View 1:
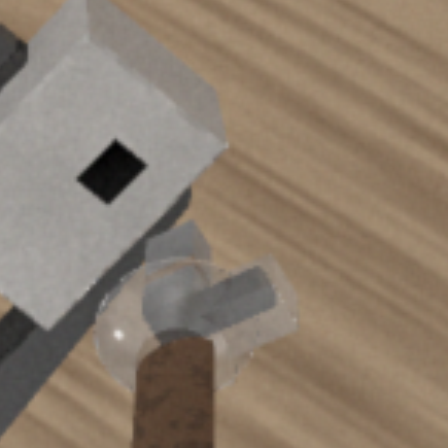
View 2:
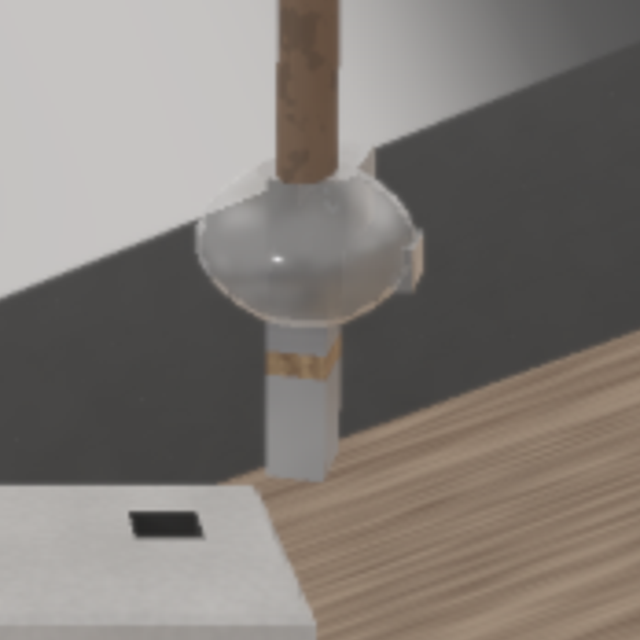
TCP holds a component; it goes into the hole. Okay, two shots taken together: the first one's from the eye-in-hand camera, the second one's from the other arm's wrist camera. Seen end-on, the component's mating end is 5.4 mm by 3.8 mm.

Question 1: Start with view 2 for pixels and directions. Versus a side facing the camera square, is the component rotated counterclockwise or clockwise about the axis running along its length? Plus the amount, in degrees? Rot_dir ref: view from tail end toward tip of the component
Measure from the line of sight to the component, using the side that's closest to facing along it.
10° clockwise

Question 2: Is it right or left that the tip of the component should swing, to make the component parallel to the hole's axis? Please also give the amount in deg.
1° right

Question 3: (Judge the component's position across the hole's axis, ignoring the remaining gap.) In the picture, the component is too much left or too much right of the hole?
Too much right

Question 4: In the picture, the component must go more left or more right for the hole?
More left

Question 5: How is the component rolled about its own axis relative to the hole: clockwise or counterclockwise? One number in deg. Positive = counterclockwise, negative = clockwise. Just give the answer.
-18

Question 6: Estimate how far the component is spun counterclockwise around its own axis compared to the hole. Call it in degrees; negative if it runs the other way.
-18

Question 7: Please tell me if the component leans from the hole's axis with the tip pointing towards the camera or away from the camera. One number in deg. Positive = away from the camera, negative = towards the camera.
7

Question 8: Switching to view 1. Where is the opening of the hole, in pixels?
(111, 172)

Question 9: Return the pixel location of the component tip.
(179, 243)

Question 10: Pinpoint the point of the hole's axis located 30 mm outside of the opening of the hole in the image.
(122, 317)

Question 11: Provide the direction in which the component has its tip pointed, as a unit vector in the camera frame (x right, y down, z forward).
[0.11, -0.34, 0.93]

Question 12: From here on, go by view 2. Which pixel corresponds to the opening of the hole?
(165, 524)

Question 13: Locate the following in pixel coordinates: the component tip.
(302, 464)

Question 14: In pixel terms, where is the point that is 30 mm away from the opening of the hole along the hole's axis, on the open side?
(165, 69)

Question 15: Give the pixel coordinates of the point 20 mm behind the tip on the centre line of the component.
(306, 168)

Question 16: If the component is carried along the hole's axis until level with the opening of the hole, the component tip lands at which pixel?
(302, 524)

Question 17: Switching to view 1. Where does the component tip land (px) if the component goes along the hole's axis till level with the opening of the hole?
(176, 225)

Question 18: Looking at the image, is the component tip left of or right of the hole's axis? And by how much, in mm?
6.1 mm right

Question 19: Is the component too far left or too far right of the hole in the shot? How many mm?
Right, 6.1 mm
